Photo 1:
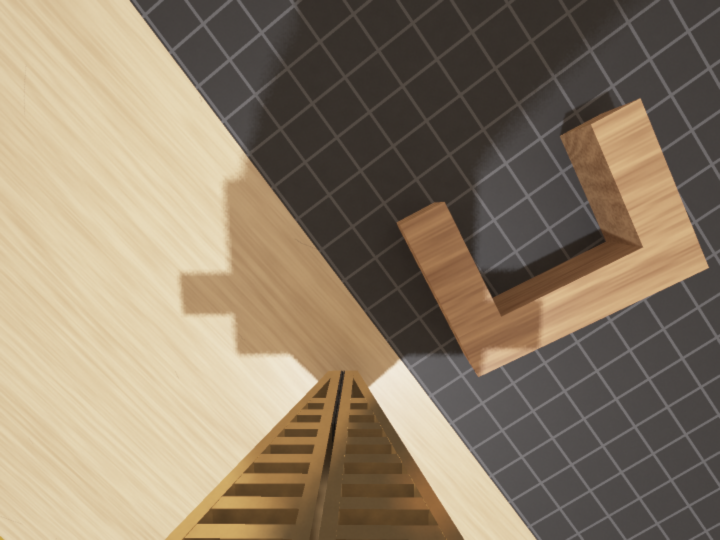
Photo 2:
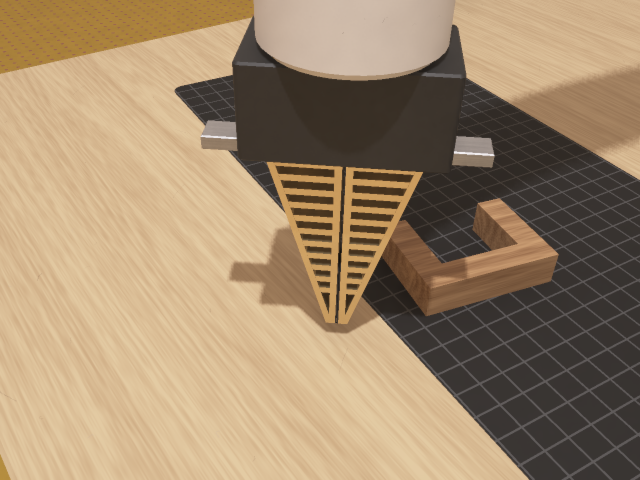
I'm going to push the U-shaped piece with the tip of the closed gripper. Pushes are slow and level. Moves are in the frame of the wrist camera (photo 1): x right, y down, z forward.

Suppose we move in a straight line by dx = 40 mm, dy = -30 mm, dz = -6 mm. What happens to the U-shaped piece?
It slides along with almost no turn.

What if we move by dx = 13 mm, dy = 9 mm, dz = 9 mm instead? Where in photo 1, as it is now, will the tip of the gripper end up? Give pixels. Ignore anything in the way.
(381, 409)
